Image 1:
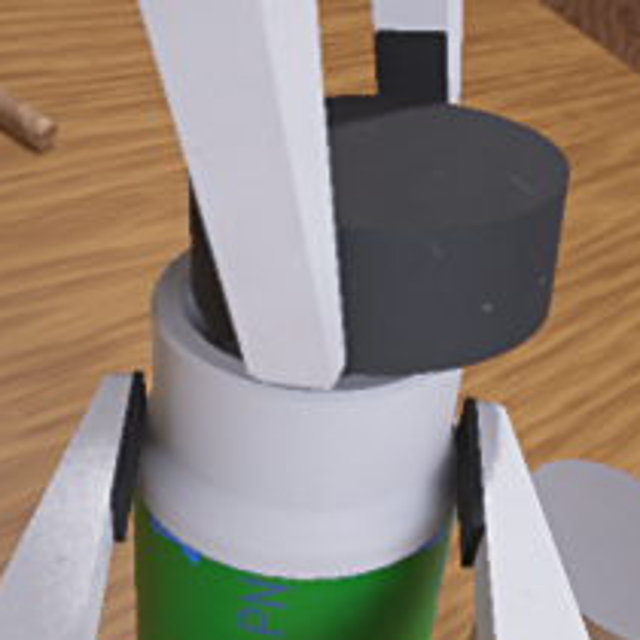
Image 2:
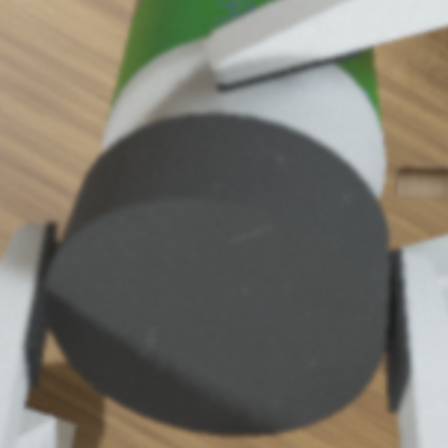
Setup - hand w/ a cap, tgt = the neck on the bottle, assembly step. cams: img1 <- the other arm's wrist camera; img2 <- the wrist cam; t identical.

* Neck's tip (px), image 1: [311, 297]
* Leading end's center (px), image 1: [369, 285]
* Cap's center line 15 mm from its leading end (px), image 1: [376, 173]
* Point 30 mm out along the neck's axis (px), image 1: [331, 76]
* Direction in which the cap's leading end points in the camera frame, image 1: [-0.02, 0.87, 0.50]
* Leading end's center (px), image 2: [230, 239]
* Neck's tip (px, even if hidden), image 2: [236, 264]
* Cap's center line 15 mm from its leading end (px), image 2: [215, 315]
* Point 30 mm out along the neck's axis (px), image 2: [226, 415]
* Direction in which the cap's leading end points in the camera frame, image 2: [0.14, -0.68, 0.72]
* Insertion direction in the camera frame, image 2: [0.04, -0.63, 0.78]
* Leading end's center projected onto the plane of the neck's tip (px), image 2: [231, 226]
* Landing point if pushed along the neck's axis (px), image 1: [367, 305]
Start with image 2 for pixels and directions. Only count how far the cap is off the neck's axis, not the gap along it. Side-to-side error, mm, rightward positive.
-1 mm
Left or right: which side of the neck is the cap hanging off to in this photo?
left
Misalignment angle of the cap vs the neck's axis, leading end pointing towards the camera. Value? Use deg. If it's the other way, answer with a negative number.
+4
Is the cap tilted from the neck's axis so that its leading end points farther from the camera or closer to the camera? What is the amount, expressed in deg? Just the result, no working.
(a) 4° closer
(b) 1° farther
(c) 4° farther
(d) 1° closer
a
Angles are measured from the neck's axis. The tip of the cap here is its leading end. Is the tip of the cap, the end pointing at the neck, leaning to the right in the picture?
Yes
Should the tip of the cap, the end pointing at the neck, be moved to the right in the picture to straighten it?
No
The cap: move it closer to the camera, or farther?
Farther
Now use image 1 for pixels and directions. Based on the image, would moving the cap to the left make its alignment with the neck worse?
No
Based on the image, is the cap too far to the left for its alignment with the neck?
No
